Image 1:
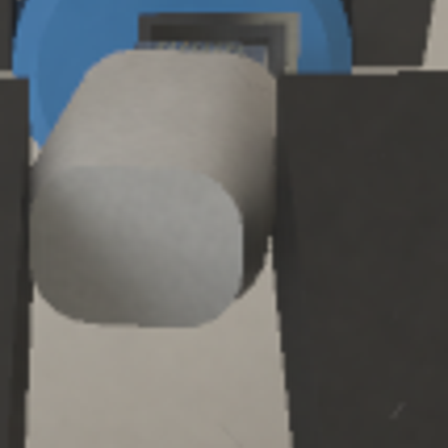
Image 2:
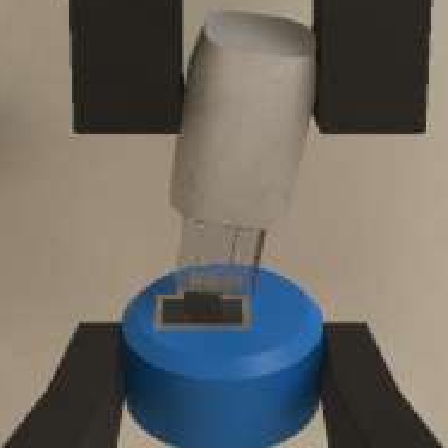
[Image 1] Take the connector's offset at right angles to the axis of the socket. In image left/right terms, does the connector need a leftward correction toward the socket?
No
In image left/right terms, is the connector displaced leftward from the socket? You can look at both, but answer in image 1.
Yes
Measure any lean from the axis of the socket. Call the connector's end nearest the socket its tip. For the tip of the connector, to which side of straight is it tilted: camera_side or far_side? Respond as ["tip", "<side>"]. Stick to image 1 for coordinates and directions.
["tip", "far_side"]
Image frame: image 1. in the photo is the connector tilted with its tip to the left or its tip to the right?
right
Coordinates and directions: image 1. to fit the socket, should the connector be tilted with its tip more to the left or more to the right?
left
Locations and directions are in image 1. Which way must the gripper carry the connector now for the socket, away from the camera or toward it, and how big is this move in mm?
Away from the camera, 1.0 mm.
